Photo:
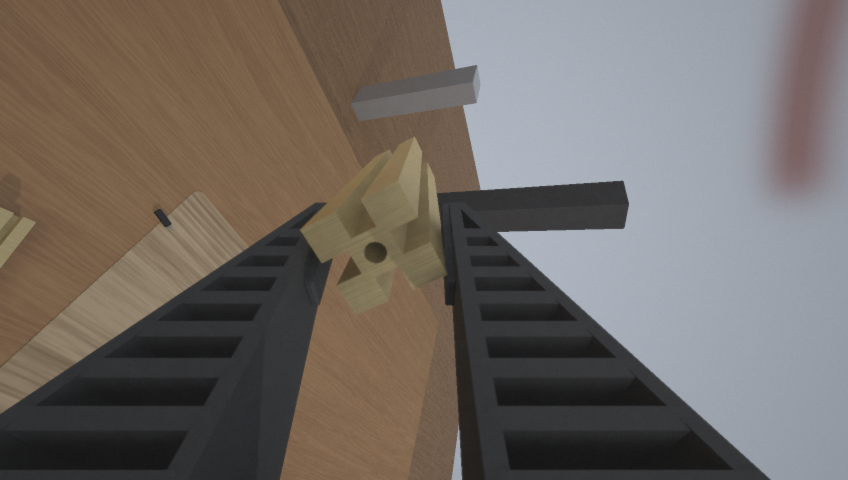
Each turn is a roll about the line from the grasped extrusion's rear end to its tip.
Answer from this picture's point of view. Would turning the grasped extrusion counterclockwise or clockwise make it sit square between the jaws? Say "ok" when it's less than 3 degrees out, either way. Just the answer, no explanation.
Clockwise
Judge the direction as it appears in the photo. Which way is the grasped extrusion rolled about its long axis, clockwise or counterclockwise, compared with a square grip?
Counterclockwise
